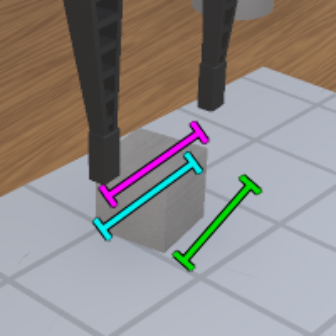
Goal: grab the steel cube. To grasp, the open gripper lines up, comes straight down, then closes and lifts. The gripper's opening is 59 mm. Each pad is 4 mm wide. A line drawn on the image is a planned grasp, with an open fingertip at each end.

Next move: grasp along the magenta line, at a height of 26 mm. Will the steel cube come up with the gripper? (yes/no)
yes
